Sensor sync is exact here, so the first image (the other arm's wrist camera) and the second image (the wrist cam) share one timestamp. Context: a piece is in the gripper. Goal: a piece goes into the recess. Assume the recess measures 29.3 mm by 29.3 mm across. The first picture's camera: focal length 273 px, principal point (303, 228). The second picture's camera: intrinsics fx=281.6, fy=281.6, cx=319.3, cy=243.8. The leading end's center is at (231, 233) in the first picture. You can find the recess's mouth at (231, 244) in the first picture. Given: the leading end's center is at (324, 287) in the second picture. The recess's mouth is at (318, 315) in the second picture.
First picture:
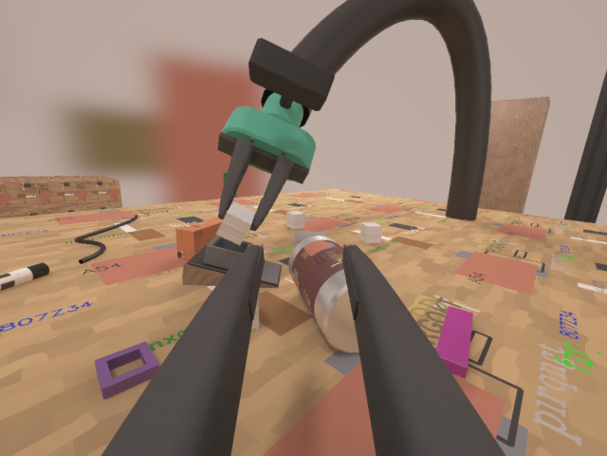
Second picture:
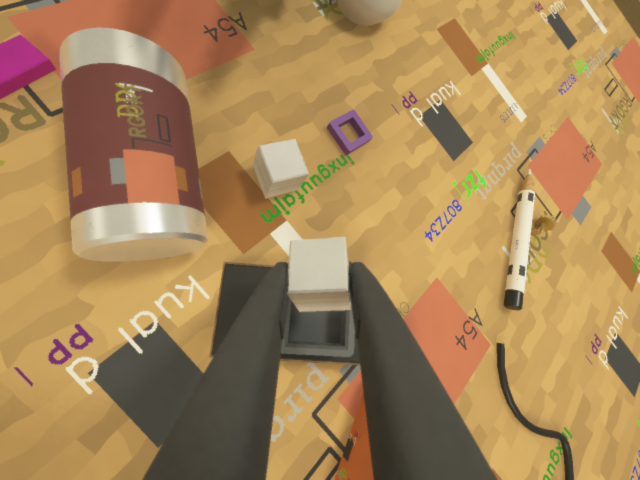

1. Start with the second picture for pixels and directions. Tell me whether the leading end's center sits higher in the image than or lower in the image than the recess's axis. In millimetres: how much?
Higher, 13.4 mm
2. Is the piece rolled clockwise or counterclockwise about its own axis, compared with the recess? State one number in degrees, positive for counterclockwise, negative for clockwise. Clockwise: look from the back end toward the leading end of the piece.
4
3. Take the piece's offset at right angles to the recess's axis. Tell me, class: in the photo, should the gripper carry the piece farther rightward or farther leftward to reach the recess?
It should carry it farther leftward.
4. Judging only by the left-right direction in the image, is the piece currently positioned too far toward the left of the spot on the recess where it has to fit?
No
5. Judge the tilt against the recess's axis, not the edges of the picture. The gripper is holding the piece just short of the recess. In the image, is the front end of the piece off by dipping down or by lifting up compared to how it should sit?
down
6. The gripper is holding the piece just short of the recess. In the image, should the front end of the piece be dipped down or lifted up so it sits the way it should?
up
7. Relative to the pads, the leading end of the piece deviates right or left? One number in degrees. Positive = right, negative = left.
8
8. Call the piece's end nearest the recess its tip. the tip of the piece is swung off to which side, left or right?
right
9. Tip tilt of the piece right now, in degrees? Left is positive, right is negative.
-14°
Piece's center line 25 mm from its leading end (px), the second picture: (317, 265)
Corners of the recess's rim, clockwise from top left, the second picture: (292, 284), (347, 289), (345, 347), (287, 343)
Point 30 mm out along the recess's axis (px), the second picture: (326, 317)
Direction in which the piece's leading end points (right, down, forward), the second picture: [0.13, 0.48, 0.87]
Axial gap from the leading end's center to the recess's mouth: 14.9 mm
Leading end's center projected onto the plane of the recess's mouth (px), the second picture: (321, 289)
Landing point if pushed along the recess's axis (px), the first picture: (227, 248)
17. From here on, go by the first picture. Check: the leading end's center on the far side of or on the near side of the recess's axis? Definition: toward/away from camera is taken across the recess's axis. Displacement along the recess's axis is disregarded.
Near side
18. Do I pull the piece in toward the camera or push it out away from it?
Push it out away from the camera, 13.2 mm.
